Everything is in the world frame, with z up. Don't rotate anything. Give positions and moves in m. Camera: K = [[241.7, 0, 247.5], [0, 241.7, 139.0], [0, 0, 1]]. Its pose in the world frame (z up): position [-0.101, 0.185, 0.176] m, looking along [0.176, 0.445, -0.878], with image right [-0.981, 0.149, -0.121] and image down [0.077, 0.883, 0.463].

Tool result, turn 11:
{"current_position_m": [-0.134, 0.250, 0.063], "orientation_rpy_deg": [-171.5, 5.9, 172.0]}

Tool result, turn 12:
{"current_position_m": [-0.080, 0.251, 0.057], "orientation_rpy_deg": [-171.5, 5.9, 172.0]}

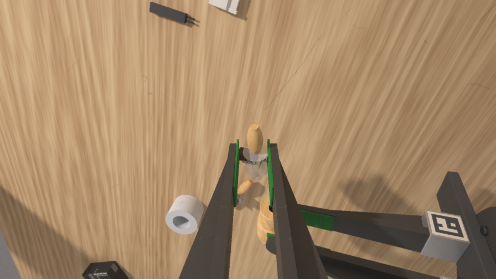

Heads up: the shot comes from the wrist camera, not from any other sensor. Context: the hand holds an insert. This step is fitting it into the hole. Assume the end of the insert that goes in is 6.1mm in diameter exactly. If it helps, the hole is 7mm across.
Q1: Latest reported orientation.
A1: [-171.5, 5.9, 172.0]

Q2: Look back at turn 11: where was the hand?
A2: [-0.134, 0.250, 0.063]

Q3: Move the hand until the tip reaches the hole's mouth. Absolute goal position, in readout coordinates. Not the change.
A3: [-0.088, 0.266, 0.066]
